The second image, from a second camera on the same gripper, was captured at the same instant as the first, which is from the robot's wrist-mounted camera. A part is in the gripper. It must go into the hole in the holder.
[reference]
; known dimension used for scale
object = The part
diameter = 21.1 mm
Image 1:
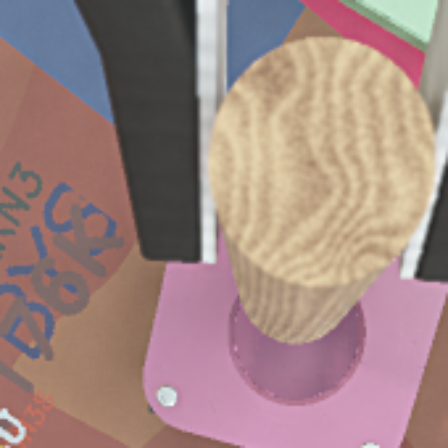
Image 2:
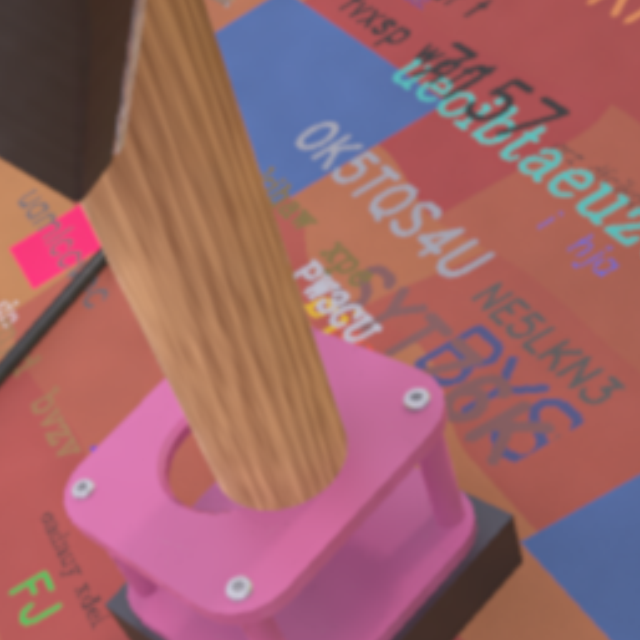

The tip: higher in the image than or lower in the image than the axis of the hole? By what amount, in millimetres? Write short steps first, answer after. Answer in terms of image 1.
Tip at [295, 284], hole at [296, 334]
Gap along the axis ≈ 0.8 mm
Pushed straight in, it lands at [295, 284]
Its miss has a component of 50.4 px toward the top of the picture
Scale that way ≈ 5.67 px/mm
Offset = 50.4 / 5.67 = 8.9 mm
Answer: Higher, 8.9 mm

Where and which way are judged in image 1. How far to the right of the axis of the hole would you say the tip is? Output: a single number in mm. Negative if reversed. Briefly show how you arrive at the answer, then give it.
Tip at [295, 284], hole at [296, 334]
Gap along the axis ≈ 0.8 mm
Pushed straight in, it lands at [295, 284]
Its miss has a component of 1.1 px to the left
Scale that way ≈ 5.35 px/mm
Offset = 1.1 / 5.35 = 0.2 mm
Answer: -0.2

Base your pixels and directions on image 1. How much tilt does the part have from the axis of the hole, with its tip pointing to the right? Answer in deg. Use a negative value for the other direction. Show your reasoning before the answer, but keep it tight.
Tip at [295, 284]
50 mm back along its center line: [304, 245]
If it were straight, that would be at [292, 265]
The difference has a component of 12.2 px to the right
At about 7.16 px/mm, that's 12.2 / 7.16 = 1.7 mm
Its rear end leans asin(1.7 / 50) = 2° that way, so its tip points to the left
Answer: -2

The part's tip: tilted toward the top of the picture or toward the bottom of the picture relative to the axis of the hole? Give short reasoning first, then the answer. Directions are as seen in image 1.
Tip at [295, 284]
50 mm back along its center line: [304, 245]
If it were straight, that would be at [292, 265]
The difference has a component of 20.7 px toward the top of the picture
At about 7.7 px/mm, that's 20.7 / 7.7 = 2.7 mm
Its rear end leans asin(2.7 / 50) = 3° that way, so its tip points toward the bottom of the picture
Answer: Down
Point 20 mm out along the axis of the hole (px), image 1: [295, 333]
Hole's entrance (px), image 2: [232, 448]
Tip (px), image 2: [279, 454]
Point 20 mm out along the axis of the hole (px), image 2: [192, 363]
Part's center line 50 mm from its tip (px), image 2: [181, 214]
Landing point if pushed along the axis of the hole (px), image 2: [281, 457]

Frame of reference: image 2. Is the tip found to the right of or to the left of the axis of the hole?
Right

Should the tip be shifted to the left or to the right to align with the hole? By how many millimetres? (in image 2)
Left, 6.3 mm
